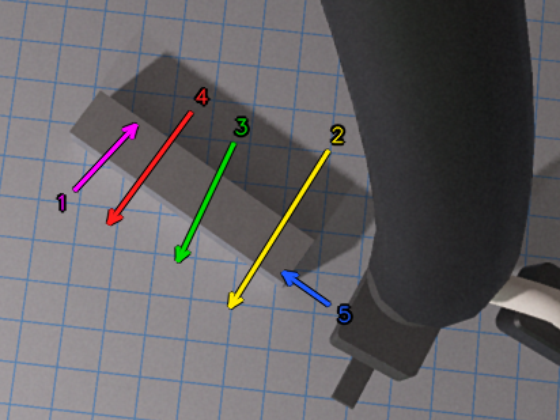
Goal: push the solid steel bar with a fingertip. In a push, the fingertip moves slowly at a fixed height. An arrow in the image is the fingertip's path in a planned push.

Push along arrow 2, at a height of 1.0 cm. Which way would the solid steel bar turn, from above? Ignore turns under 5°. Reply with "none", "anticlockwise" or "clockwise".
clockwise
